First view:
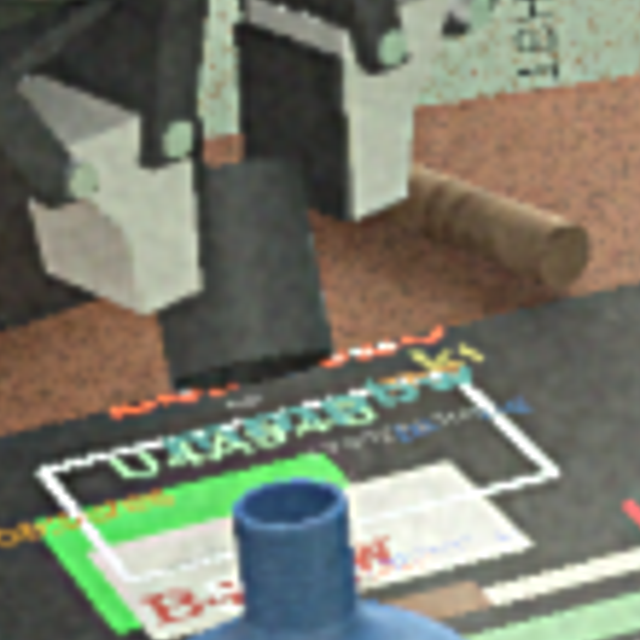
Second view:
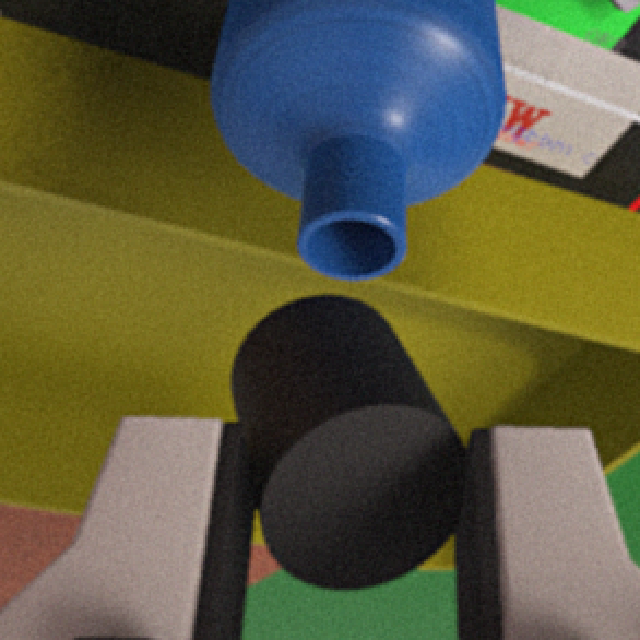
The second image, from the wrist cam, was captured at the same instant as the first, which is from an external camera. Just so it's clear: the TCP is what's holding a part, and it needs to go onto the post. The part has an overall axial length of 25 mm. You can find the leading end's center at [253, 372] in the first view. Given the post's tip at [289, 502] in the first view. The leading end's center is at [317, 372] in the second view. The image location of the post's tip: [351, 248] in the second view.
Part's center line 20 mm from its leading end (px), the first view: [223, 218]
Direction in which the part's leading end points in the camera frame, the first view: [0.19, 0.98, -0.05]
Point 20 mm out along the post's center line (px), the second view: [345, 375]
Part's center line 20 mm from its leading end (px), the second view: [357, 470]
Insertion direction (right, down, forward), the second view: [0.01, -0.74, 0.68]
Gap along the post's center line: 1.97 cm
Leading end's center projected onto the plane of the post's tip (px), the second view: [327, 247]
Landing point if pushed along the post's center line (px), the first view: [269, 512]
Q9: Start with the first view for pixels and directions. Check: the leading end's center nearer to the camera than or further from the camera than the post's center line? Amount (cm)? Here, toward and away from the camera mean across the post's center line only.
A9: Nearer, 0.21 cm
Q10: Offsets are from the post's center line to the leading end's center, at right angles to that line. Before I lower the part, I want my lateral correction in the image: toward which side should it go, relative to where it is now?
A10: The right.
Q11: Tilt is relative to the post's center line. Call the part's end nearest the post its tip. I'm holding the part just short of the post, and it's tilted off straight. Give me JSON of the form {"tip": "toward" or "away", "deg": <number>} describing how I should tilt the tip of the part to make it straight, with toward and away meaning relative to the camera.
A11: {"tip": "away", "deg": 32.1}
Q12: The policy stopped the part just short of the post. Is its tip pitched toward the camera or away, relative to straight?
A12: Its tip is pitched toward the camera.
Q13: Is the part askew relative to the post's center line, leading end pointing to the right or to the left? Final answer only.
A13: Right
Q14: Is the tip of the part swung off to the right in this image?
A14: Yes.
